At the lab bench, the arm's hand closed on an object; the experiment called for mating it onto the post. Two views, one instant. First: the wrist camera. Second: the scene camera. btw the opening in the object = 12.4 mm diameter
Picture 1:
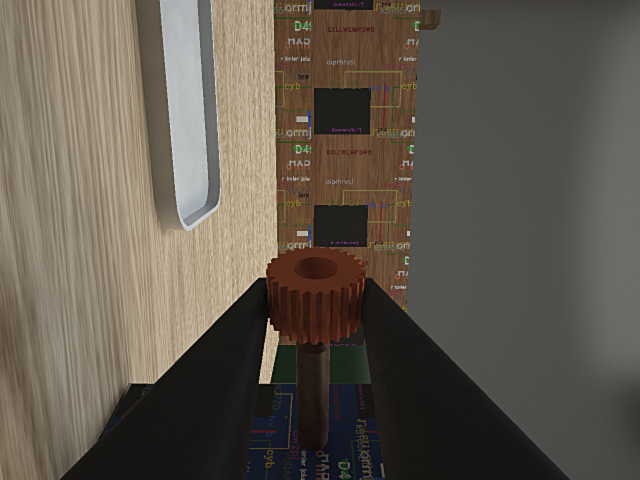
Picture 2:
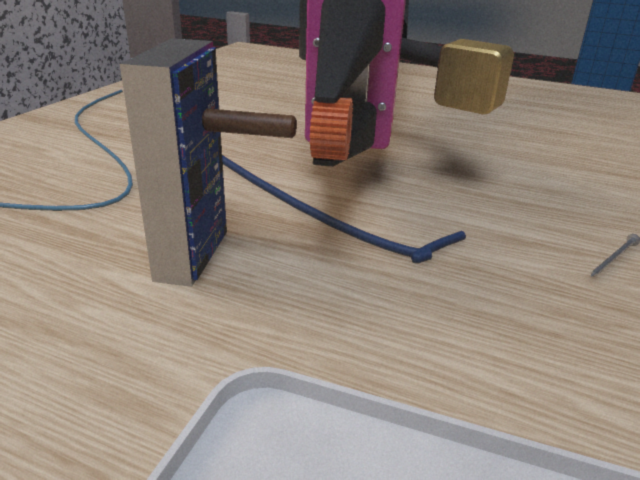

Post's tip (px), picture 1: (312,339)
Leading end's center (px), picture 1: (315,314)
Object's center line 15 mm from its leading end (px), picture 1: (315,268)
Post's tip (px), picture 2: (295,127)
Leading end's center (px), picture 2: (314,127)
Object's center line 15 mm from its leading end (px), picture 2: (348,129)
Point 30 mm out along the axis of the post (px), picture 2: (362,132)
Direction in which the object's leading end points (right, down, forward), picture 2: [-0.99, -0.10, 0.12]
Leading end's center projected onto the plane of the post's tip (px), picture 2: (295,125)
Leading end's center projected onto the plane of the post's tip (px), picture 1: (315,339)
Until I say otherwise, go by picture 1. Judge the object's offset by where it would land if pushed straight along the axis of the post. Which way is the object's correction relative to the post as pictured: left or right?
Left
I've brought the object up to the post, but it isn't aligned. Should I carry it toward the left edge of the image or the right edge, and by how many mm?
The left edge, 1 mm
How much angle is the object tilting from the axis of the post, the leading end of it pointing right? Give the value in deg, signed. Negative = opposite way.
0
